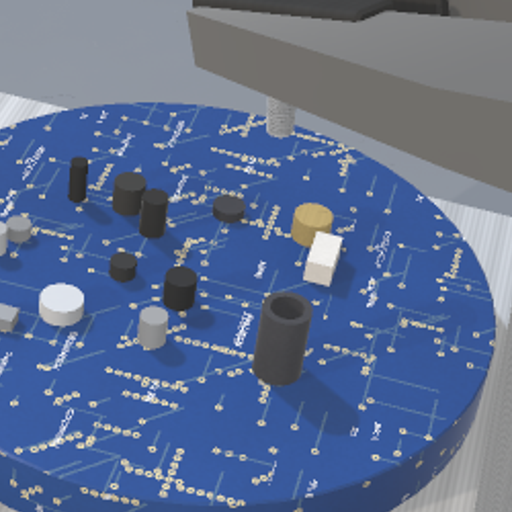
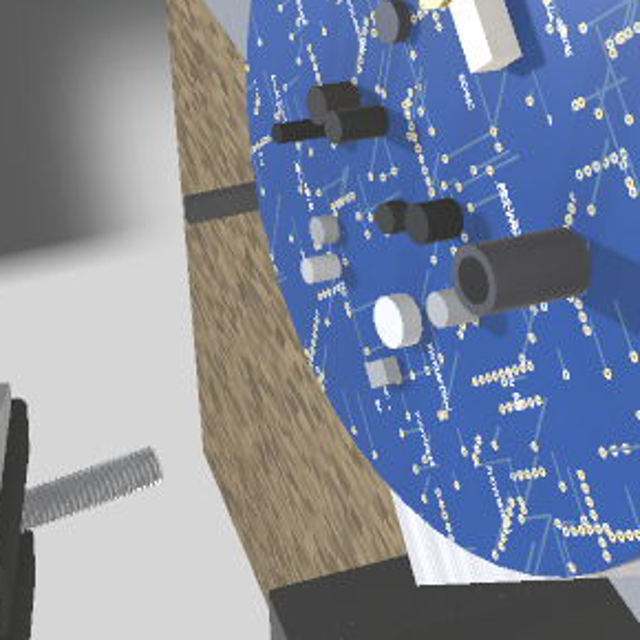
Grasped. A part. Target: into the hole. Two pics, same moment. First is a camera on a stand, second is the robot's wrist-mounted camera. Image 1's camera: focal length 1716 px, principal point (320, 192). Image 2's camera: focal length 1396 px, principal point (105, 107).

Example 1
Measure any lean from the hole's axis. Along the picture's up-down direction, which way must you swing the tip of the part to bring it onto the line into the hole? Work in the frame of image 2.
Downward
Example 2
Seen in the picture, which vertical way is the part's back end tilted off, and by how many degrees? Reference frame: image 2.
Down, 6°
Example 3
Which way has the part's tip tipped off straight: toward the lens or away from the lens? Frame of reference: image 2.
Toward the lens, by 3°.
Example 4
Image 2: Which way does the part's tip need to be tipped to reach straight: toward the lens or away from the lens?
Away from the lens, by 3°.
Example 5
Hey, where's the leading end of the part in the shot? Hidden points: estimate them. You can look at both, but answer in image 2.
(155, 464)
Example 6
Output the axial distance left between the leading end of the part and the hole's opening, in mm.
40
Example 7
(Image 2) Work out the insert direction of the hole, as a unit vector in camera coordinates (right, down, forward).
[0.93, -0.12, 0.36]
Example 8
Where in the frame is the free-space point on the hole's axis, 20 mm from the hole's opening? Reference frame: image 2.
(316, 312)
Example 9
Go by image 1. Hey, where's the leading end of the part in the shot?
(279, 129)
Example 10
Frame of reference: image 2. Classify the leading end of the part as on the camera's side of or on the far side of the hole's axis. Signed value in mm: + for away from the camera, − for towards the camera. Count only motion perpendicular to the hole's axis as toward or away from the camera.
+4
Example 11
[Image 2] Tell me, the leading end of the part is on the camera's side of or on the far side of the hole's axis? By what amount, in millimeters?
4 mm to the far side
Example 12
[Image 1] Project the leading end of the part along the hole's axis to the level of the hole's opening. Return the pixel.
(244, 346)
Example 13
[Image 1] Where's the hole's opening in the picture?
(287, 307)
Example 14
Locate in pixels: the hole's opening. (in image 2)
(473, 280)
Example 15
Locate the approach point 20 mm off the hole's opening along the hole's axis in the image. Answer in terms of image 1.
(305, 206)
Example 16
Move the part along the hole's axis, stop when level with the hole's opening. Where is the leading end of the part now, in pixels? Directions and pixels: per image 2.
(482, 386)
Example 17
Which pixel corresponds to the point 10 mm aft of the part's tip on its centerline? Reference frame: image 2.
(64, 496)
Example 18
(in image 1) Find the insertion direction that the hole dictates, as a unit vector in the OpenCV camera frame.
[-0.15, 0.80, 0.58]
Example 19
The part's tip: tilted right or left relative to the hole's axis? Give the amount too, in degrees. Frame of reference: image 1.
4 deg right
